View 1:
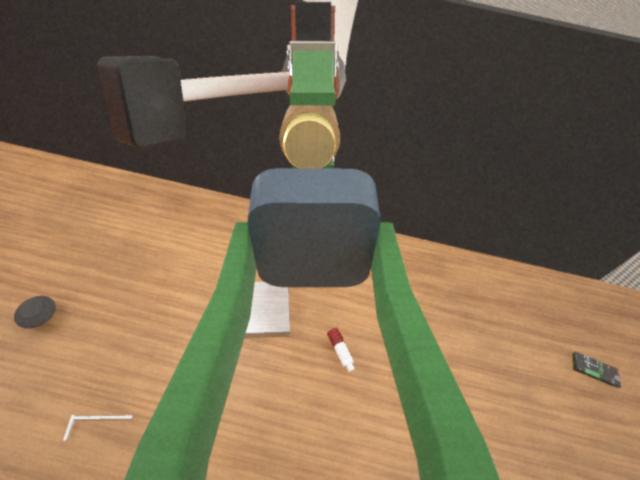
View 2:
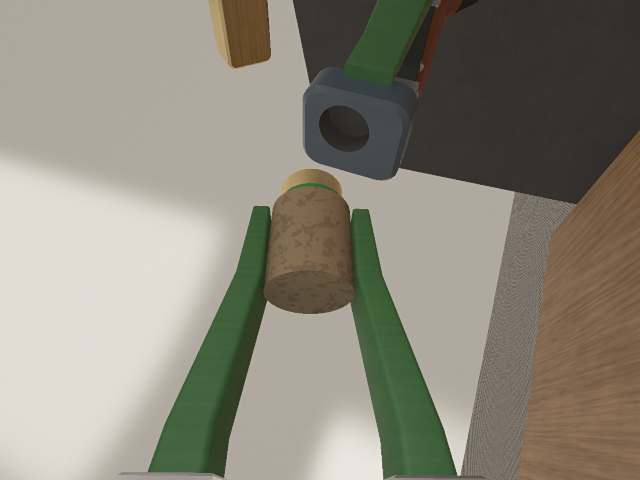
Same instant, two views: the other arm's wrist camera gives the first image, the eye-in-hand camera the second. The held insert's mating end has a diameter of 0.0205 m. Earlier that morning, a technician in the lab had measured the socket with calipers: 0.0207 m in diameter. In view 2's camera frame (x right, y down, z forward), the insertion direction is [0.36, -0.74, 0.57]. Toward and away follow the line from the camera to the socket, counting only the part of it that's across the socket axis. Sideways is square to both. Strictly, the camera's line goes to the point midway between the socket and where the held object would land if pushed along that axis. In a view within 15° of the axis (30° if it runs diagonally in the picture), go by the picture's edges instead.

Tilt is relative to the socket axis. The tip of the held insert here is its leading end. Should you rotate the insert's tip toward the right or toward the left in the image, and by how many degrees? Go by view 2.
Toward the right, 20°
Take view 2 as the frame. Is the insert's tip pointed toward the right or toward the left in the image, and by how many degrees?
Toward the left, 20°
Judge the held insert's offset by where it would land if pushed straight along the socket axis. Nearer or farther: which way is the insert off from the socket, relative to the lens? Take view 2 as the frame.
Farther
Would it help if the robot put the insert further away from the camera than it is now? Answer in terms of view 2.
No
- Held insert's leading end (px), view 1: (309, 146)
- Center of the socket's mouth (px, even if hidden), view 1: (302, 207)
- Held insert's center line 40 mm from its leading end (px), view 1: (310, 123)
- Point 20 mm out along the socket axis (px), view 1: (303, 168)
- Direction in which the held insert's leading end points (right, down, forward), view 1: [0.01, 0.50, -0.87]
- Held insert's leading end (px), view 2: (311, 190)
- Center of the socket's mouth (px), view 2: (343, 129)
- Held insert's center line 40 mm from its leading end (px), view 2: (309, 294)
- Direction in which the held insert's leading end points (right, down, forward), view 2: [0.01, -0.80, 0.60]
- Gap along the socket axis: 3.33 cm
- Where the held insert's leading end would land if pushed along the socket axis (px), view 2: (343, 134)
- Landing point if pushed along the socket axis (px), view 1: (308, 207)
